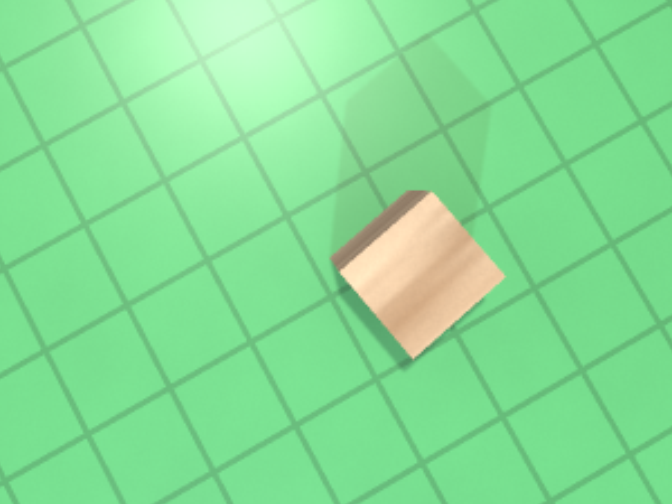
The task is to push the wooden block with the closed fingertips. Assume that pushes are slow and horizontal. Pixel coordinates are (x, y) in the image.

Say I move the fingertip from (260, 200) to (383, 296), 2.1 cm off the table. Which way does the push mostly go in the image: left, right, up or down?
right

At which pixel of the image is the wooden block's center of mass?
(409, 266)

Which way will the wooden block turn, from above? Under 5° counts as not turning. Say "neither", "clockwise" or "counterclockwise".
counterclockwise
